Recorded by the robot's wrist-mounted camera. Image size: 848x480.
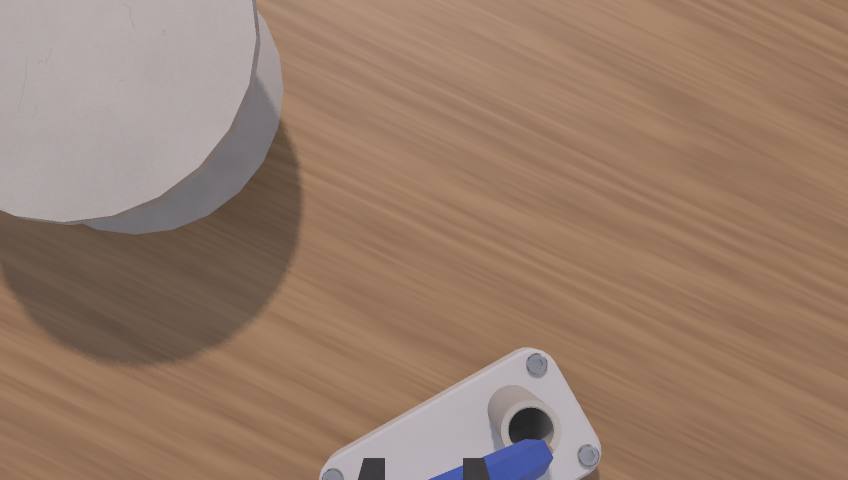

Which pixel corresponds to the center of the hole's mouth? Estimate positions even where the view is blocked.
[531, 430]
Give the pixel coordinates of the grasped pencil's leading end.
[551, 447]
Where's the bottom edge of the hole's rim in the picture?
[531, 454]
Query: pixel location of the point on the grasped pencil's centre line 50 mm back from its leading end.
[503, 473]
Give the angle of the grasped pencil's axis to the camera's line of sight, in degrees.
12 degrees
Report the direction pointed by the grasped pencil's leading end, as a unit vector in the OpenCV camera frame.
[0.34, 0.14, 0.93]
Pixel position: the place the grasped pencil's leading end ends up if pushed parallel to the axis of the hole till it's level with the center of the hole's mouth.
[550, 447]
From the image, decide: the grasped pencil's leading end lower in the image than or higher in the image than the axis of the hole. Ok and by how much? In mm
lower, 4.2 mm
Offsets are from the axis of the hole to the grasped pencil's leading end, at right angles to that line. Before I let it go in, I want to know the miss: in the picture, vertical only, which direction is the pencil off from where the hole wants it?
Down
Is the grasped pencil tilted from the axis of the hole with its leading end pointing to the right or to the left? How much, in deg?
right, 20 degrees
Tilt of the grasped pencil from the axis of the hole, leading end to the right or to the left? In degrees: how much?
right, 20 degrees
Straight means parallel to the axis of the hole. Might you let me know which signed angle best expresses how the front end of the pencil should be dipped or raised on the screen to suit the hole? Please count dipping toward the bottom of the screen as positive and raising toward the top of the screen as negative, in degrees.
-3°
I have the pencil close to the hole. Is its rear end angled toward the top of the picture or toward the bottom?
Top
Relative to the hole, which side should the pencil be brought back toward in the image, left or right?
Left
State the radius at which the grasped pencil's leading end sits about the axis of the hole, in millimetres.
6.5 mm
